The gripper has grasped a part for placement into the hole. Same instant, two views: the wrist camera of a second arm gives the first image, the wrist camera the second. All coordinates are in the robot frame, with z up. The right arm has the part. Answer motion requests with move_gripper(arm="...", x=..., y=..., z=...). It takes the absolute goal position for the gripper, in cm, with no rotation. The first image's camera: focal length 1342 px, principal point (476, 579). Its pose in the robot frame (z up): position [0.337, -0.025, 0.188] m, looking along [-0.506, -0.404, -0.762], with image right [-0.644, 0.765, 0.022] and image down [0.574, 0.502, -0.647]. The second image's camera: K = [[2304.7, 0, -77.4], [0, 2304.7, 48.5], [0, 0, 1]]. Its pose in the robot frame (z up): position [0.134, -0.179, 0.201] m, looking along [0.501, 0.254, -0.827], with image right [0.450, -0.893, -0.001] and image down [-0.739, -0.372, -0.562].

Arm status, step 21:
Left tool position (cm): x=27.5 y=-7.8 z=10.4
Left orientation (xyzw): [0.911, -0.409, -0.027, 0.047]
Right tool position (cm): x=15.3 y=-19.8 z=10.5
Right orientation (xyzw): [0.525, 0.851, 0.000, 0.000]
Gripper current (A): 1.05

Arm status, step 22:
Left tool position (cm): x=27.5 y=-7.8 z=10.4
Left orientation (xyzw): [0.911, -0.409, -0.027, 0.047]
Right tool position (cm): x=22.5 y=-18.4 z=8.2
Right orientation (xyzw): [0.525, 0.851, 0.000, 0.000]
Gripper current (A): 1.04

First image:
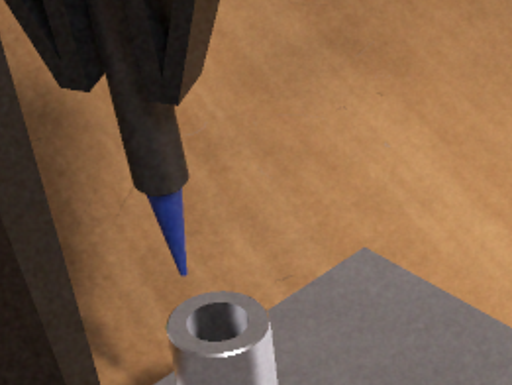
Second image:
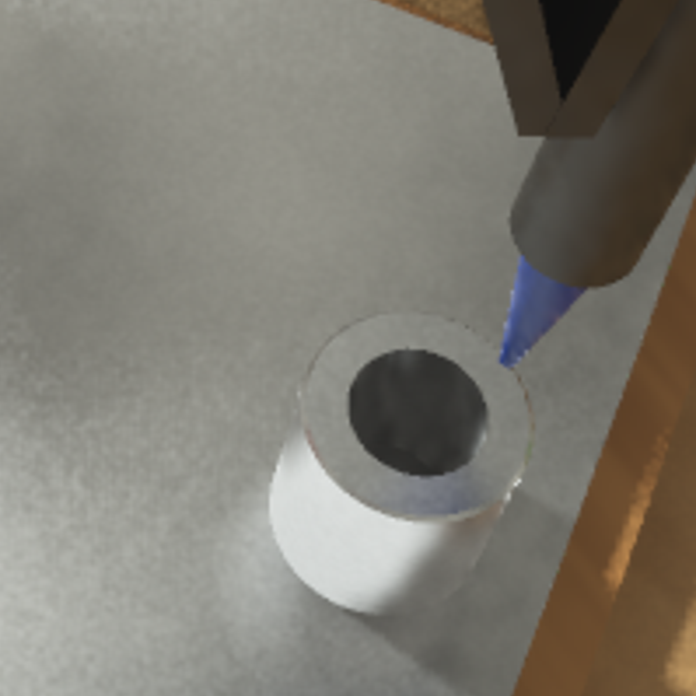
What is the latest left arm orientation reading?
[0.911, -0.409, -0.027, 0.047]

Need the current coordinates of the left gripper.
x=27.5 y=-7.8 z=10.4

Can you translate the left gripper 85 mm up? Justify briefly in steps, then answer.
Now at x=27.5 y=-7.8 z=10.4
Move by x=0.0 y=0.0 z=8.5
x: 27.5 + 0.0 = 27.5
y: -7.8 + 0.0 = -7.8
z: 10.4 + 8.5 = 18.9
Answer: move_gripper(arm="left", x=27.5, y=-7.8, z=18.9)

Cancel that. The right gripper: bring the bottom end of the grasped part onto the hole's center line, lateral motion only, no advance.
move_gripper(arm="right", x=22.3, y=-17.9, z=8.2)
